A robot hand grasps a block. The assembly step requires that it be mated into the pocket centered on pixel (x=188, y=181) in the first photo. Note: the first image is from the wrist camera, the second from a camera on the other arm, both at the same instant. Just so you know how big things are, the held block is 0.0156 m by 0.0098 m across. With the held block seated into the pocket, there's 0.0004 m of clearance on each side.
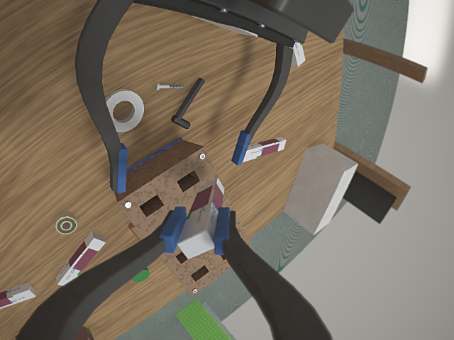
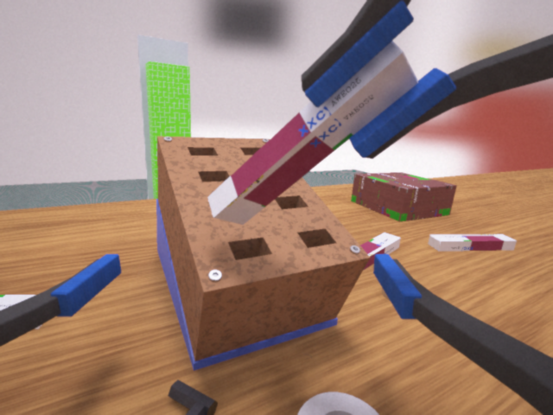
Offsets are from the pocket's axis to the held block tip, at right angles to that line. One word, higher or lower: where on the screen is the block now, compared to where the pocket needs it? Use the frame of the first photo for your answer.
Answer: lower

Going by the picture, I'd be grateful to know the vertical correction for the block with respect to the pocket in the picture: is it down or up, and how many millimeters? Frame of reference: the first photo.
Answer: Up, 3.4 mm

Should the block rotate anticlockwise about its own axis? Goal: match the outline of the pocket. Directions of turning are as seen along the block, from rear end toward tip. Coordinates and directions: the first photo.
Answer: no

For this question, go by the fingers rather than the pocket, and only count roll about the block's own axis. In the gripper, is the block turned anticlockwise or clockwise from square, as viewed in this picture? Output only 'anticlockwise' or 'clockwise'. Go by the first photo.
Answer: anticlockwise

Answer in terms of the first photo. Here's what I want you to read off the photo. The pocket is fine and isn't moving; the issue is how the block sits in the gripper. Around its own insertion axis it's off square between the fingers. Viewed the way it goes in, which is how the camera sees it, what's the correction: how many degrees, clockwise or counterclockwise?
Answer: 29 degrees clockwise

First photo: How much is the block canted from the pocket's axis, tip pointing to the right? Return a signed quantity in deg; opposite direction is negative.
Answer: 33

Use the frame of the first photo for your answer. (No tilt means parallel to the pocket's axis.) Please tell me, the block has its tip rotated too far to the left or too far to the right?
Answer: Too far to the right.
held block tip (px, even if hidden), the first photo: [212, 187]
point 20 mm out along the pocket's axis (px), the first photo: [199, 188]
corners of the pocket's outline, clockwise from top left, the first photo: [176, 181], [194, 169], [200, 180], [183, 192]
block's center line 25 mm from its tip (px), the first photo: [208, 200]
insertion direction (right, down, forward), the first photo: [-0.52, -0.22, 0.83]
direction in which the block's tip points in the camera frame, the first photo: [0.03, -0.25, 0.97]
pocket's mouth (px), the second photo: [250, 248]
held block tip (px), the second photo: [225, 212]
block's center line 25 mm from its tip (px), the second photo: [268, 174]
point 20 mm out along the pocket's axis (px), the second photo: [258, 211]
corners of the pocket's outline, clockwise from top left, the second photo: [227, 242], [263, 237], [272, 254], [235, 260]
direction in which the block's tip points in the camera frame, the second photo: [-0.71, 0.56, 0.42]
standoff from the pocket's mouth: 13.9 mm
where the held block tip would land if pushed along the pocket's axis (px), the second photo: [221, 237]
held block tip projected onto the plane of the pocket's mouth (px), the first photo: [203, 182]
